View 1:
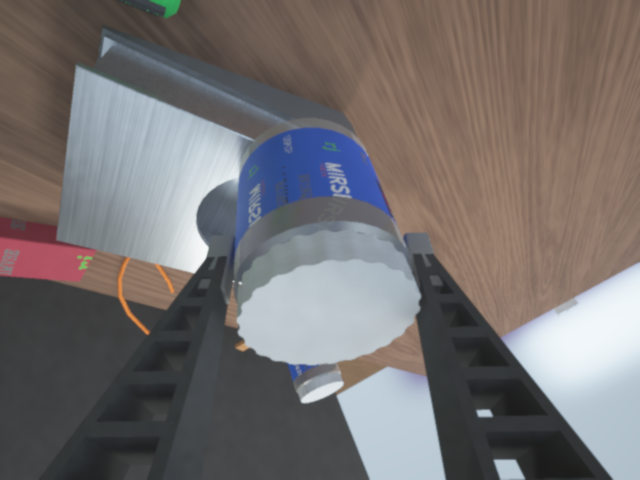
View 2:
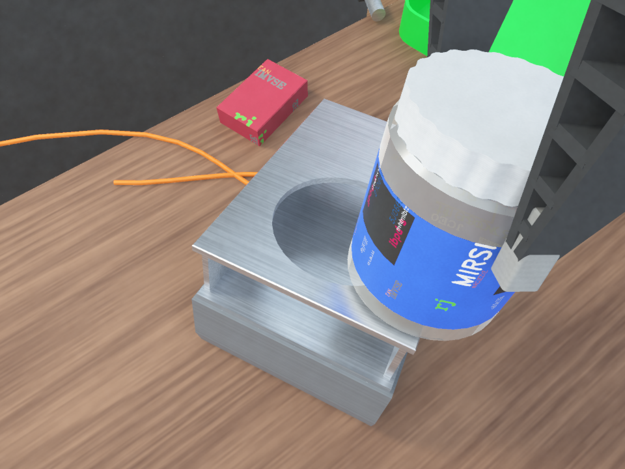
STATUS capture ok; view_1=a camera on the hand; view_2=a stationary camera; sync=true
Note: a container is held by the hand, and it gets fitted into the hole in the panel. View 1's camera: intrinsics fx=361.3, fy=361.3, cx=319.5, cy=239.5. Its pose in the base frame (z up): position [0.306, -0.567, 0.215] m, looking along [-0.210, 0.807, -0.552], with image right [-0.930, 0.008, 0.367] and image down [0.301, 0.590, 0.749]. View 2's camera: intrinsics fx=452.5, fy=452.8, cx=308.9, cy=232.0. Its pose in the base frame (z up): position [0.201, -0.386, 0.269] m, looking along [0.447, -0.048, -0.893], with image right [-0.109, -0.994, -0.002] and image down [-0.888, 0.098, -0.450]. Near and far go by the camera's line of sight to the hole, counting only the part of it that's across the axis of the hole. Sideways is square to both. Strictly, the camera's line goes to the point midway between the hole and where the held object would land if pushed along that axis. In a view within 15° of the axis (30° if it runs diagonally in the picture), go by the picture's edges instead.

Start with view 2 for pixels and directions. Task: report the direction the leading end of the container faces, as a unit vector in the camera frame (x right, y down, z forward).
[-0.12, 0.66, 0.74]
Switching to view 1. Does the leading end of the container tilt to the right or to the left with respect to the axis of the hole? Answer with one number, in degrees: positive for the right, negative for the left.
-1
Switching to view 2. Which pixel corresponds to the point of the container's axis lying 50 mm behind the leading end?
(467, 186)
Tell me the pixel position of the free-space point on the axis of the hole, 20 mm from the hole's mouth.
(353, 193)
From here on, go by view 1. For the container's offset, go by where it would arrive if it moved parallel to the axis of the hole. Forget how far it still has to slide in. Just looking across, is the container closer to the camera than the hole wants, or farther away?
closer
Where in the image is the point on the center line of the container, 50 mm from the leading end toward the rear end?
(318, 250)
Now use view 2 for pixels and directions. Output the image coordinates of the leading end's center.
(422, 273)
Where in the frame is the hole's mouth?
(344, 225)
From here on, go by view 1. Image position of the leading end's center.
(305, 177)
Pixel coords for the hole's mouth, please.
(258, 225)
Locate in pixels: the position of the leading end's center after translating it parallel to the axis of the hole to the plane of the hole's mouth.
(305, 177)
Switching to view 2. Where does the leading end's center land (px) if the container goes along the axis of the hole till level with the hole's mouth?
(421, 274)
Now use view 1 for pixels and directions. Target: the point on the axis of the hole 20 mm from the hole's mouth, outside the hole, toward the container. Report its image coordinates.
(258, 251)
